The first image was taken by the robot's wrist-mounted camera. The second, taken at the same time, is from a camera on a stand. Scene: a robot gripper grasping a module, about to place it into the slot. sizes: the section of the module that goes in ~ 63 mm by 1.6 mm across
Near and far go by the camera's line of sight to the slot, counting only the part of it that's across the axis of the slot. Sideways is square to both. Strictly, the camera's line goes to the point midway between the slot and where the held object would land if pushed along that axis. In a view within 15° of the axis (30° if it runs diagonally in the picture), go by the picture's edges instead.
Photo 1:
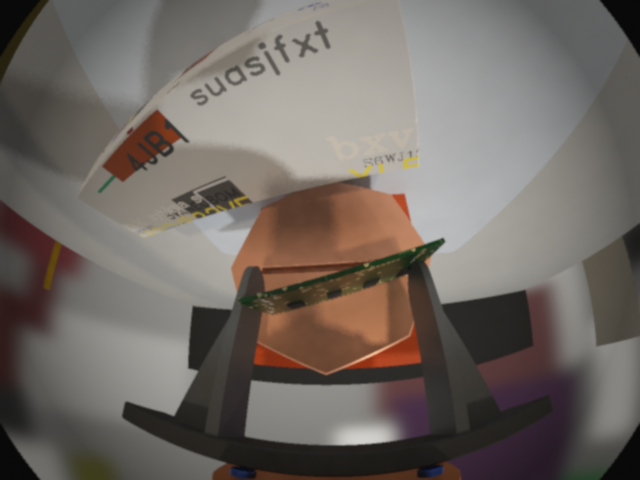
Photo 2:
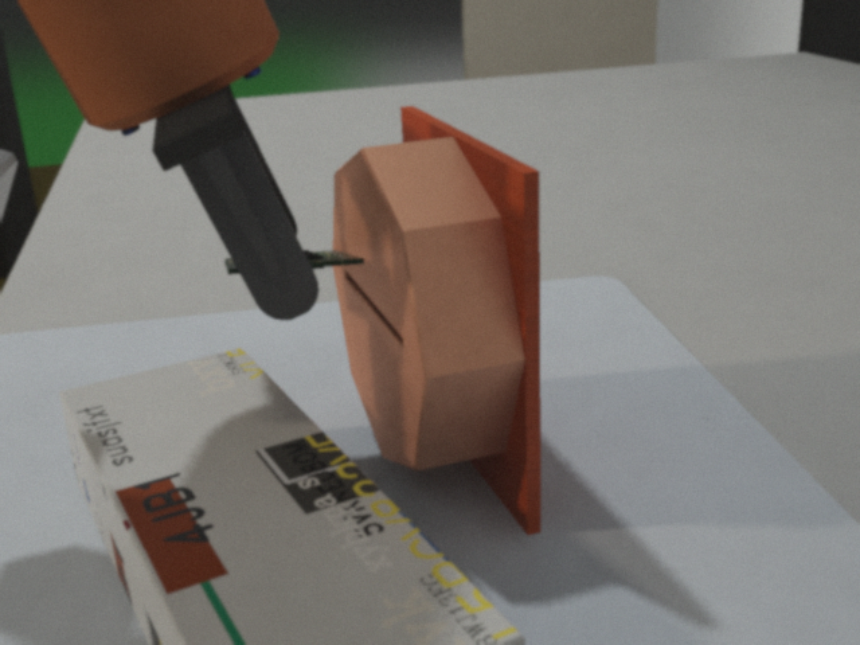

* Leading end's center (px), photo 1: [344, 294]
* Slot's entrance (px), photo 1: [325, 267]
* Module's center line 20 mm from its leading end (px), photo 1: [345, 284]
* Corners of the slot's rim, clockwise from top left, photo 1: [261, 267], [395, 258], [396, 265], [261, 273]
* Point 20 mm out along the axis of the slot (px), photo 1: [317, 250]
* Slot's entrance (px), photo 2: [371, 306]
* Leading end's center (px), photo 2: [348, 256]
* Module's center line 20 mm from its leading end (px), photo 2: [283, 261]
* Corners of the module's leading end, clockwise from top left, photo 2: [336, 250], [363, 257], [363, 263], [337, 254]
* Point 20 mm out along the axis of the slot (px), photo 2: [306, 316]
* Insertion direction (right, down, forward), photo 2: [0.94, -0.16, 0.29]
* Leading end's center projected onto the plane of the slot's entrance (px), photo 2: [360, 254]
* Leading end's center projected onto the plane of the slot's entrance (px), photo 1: [344, 296]

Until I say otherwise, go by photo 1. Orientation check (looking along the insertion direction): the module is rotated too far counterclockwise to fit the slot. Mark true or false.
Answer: True

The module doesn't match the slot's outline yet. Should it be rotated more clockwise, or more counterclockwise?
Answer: It should be rotated more clockwise.

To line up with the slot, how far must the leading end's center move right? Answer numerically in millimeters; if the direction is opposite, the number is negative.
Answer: -2.2

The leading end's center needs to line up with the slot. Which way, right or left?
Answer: Left

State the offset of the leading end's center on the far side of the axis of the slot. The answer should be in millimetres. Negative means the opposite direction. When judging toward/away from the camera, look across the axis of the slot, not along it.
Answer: -16.1

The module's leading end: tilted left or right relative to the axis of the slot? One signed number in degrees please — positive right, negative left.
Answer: -5

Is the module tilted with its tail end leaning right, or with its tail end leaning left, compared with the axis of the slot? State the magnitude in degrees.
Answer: 5 degrees right

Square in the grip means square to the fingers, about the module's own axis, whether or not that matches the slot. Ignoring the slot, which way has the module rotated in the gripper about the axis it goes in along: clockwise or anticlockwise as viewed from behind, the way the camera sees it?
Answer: anticlockwise

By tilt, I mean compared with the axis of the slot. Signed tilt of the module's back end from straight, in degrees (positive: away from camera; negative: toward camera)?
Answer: -4°

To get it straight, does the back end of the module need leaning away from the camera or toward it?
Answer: Away from the camera

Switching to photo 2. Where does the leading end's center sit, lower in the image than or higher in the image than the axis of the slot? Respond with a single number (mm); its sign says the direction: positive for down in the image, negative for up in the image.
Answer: -16.0
